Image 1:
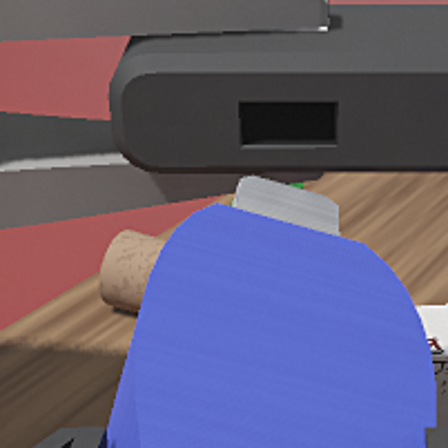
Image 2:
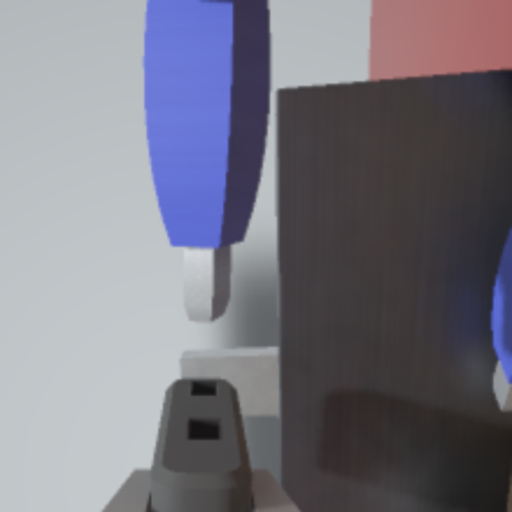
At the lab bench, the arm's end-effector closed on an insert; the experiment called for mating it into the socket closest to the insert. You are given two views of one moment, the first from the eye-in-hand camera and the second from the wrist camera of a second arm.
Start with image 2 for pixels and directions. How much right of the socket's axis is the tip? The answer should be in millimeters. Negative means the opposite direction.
0.4
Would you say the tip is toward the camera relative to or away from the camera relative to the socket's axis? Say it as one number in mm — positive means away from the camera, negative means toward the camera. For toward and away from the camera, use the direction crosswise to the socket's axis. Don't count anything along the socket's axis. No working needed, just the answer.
-0.1
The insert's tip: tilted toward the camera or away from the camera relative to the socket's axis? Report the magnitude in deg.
Away, 0.5 deg
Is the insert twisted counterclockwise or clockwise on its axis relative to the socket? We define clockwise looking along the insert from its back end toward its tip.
Clockwise
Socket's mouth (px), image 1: (288, 124)
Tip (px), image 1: (284, 199)
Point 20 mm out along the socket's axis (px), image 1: (285, 190)
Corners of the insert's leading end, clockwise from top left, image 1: (252, 175), (325, 195), (315, 223), (243, 203)
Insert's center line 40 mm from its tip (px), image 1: (268, 415)
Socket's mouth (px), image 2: (204, 428)
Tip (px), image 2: (207, 317)
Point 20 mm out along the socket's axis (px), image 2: (205, 326)
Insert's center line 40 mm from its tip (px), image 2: (213, 63)
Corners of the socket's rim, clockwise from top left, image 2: (189, 418), (219, 418), (221, 439), (188, 439)
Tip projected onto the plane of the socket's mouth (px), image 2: (206, 428)
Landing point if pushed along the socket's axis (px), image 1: (288, 127)
